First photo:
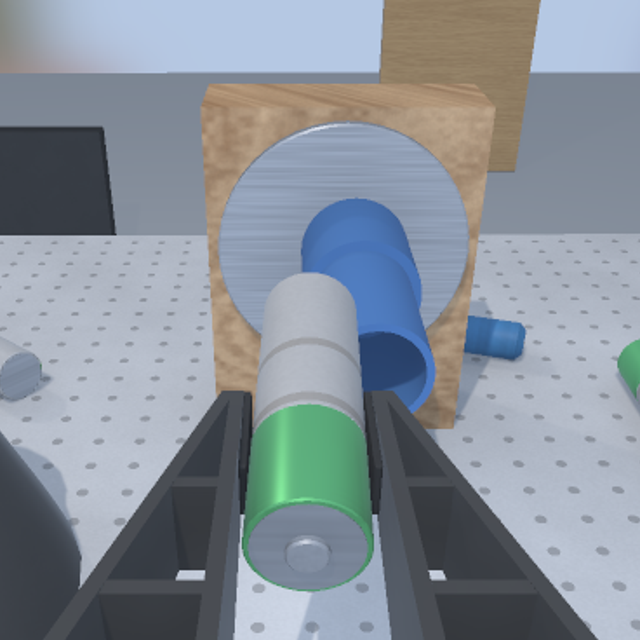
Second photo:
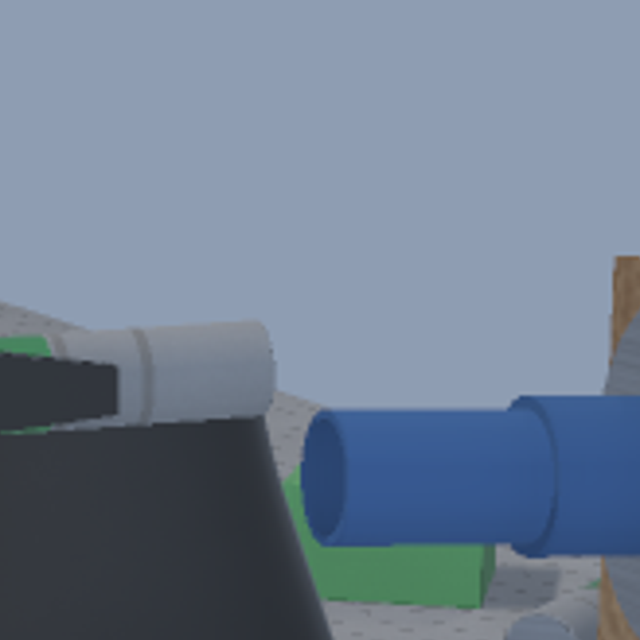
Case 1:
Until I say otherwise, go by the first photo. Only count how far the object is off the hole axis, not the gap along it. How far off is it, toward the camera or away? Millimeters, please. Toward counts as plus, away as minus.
+16.5 mm

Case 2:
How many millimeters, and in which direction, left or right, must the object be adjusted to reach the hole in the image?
9.4 mm, right

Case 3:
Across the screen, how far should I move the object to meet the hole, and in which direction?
9.4 mm to the right

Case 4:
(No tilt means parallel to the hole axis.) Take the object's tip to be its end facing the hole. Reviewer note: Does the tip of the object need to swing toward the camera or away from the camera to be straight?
The tip needs to swing 4° away from the camera.

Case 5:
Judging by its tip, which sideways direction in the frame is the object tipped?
Right

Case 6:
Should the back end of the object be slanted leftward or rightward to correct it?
It should be slanted rightward.
